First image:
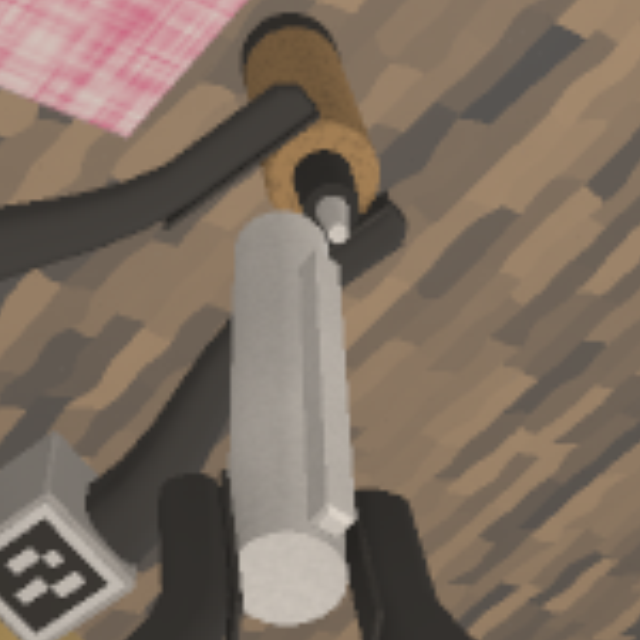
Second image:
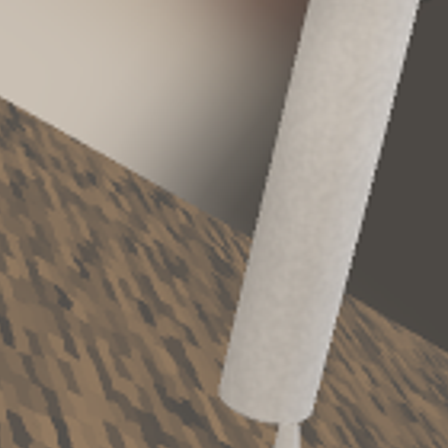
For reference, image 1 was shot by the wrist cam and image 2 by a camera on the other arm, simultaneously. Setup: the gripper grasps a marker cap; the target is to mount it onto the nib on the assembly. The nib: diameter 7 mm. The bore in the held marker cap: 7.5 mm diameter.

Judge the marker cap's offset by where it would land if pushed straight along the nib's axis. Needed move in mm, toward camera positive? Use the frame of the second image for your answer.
-5.6 mm
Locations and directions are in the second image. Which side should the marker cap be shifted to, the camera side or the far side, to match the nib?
The far side, 5.6 mm.
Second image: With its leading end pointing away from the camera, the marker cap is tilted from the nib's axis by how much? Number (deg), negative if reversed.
7
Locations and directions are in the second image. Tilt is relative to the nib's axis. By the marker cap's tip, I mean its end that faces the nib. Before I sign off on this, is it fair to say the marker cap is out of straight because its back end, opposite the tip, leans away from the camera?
No
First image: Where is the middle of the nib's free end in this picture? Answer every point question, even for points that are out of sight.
[338, 233]
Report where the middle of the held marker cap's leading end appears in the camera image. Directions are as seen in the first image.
[281, 250]
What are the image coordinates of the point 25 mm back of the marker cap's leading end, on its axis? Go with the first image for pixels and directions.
[283, 385]
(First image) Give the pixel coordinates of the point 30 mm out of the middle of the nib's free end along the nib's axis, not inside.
[371, 350]
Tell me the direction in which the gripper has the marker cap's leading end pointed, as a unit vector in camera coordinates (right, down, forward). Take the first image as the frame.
[-0.03, -0.53, 0.85]
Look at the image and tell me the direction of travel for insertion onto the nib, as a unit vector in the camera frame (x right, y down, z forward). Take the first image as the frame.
[-0.10, -0.40, 0.91]
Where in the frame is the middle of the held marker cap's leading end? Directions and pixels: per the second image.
[264, 402]
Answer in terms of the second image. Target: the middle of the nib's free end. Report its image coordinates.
[289, 423]
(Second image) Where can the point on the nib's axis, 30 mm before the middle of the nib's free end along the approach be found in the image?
[329, 142]
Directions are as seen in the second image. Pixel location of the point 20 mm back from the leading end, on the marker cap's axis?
[310, 218]
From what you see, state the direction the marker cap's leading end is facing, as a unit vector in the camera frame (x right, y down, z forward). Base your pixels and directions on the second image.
[-0.23, 0.88, 0.42]
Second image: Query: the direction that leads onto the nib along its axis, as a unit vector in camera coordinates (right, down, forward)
[-0.13, 0.94, 0.31]
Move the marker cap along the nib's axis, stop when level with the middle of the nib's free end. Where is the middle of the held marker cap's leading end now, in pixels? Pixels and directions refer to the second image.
[260, 437]
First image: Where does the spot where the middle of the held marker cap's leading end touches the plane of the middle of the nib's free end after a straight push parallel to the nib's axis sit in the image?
[278, 238]
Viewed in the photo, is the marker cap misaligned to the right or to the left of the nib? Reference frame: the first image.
Left
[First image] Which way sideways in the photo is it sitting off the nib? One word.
left
